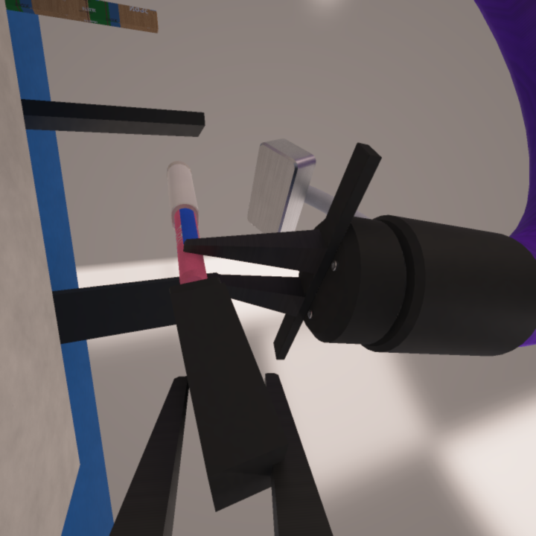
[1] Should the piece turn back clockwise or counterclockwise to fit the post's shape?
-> clockwise
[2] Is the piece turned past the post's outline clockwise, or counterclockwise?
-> counterclockwise
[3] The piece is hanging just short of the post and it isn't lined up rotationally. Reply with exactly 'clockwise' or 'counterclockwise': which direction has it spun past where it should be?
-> counterclockwise
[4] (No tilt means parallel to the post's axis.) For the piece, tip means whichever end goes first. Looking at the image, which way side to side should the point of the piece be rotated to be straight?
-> Right
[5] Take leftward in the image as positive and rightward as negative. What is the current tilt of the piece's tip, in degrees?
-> 6°
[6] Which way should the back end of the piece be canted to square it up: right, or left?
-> It should be canted left.
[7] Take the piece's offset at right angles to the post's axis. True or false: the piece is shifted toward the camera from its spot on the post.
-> True
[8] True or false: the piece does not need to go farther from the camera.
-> False
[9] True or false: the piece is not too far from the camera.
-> True
